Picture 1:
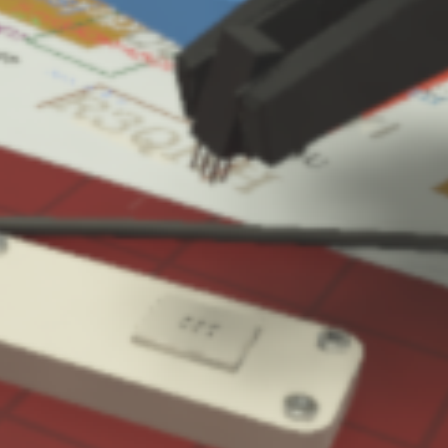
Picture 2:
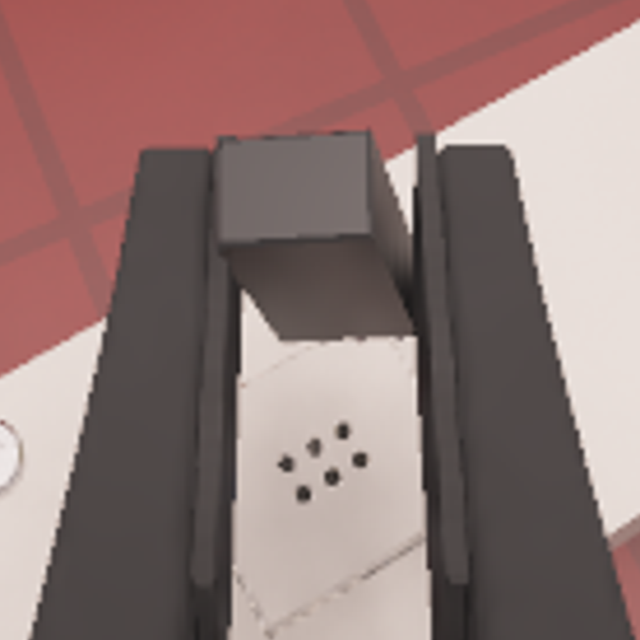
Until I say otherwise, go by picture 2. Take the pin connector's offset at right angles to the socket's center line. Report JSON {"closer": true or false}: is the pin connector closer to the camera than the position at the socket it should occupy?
{"closer": false}

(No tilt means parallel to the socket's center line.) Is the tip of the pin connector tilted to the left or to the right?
The tip is tilted to the right.

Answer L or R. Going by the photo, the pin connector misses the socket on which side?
R

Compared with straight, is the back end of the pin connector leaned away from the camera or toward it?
Toward the camera

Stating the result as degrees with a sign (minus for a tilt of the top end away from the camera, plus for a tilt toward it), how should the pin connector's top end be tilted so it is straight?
-5°

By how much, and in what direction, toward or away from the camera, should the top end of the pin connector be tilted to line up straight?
5° away from the camera

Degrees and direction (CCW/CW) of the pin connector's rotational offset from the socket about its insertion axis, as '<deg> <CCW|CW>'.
30 CW

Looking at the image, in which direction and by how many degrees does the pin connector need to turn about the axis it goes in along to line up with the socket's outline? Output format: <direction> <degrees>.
counterclockwise 30

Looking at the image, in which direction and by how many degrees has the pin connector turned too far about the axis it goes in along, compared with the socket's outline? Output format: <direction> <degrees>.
clockwise 30
